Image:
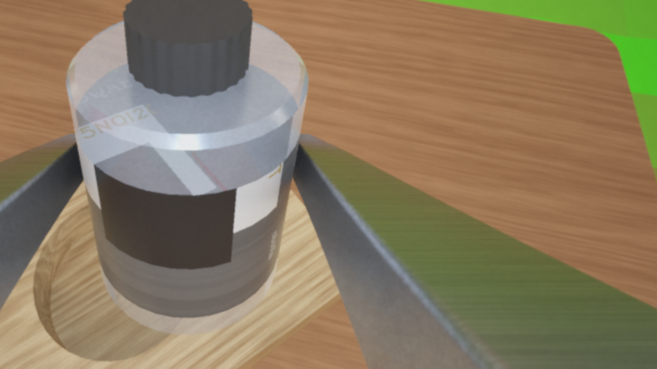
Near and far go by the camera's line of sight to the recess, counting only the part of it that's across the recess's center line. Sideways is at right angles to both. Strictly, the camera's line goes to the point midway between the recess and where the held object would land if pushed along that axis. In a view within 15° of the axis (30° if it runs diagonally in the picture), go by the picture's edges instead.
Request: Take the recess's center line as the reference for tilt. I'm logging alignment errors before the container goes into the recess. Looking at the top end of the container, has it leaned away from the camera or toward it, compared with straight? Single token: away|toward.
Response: away
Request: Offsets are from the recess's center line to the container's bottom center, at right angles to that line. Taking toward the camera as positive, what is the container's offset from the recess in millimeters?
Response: 10 mm
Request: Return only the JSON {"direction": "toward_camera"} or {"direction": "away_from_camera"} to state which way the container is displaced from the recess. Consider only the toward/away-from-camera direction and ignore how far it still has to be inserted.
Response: {"direction": "toward_camera"}
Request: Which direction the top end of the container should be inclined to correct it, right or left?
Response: It should be inclined to the left.
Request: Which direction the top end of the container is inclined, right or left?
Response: It is inclined to the right.
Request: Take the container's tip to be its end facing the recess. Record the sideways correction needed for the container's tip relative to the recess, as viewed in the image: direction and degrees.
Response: Right, 7°
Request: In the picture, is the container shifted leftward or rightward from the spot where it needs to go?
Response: It's shifted rightward.
